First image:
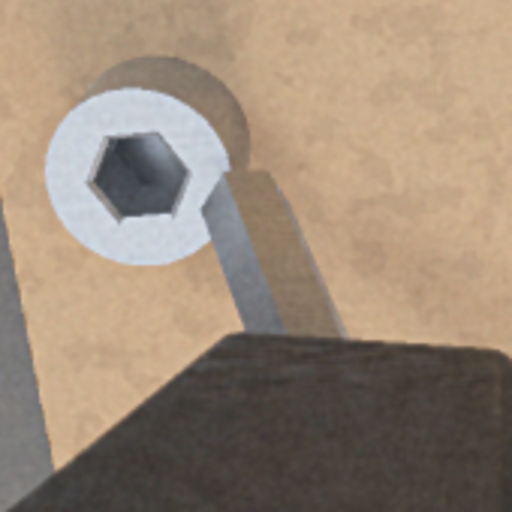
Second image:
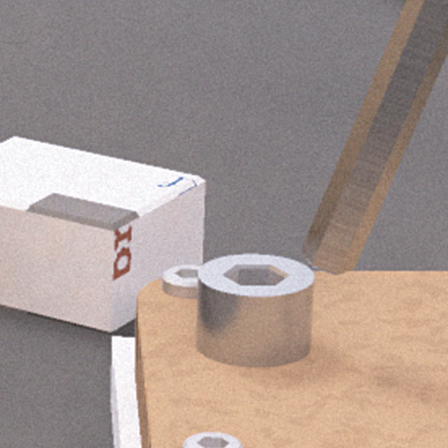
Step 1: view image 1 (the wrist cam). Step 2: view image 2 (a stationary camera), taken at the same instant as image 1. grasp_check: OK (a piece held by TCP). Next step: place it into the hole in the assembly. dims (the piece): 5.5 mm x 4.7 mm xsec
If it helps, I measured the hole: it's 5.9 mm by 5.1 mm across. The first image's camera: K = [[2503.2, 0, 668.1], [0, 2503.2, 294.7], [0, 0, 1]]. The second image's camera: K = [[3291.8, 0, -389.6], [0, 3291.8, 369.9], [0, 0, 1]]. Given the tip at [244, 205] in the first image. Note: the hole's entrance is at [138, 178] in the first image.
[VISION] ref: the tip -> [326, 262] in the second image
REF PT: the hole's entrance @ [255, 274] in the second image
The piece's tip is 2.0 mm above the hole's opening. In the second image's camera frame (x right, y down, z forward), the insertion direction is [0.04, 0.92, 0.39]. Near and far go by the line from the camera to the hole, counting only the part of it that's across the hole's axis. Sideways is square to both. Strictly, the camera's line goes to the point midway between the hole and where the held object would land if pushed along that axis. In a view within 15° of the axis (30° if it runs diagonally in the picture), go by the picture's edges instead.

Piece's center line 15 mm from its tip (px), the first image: [288, 312]
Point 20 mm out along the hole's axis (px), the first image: [65, 296]
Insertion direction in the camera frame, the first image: [0.00, -0.36, 0.93]
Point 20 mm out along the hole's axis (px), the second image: [264, 82]
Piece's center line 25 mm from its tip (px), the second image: [421, 40]
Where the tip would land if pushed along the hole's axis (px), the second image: [325, 281]
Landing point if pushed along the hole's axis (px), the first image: [249, 194]

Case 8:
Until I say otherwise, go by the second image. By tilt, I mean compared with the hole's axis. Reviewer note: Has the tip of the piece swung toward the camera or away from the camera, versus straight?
The tip has swung 6° away from the camera.

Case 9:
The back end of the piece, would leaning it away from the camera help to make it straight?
Yes

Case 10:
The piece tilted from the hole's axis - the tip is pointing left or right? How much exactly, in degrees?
Left, 18 degrees

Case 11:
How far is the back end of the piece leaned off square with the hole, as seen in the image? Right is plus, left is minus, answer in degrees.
18°

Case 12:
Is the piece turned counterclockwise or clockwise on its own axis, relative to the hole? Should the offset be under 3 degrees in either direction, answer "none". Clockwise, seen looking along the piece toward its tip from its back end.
Clockwise

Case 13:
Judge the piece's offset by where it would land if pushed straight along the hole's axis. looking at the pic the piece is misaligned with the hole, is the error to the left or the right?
to the right

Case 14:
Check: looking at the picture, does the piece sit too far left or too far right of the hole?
Too far right

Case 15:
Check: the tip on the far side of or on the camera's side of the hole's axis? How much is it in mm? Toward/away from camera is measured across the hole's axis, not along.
Camera's side, 1.0 mm

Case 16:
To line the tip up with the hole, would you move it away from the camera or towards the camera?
Away

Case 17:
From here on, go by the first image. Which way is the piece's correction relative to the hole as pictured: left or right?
Left

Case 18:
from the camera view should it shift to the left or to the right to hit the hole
to the left
